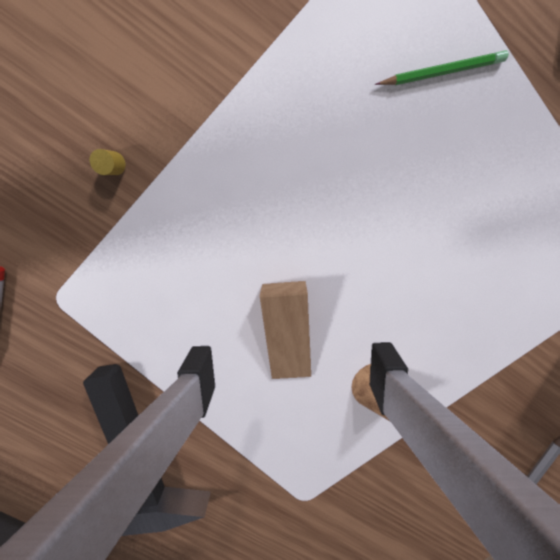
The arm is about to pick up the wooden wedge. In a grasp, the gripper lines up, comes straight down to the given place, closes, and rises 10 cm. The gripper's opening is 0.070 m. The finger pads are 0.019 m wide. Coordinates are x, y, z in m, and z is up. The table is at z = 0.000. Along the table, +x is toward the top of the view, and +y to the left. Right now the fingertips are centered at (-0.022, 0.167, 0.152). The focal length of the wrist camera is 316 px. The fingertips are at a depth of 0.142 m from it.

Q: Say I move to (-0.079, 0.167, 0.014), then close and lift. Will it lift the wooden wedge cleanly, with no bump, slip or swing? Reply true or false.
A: true
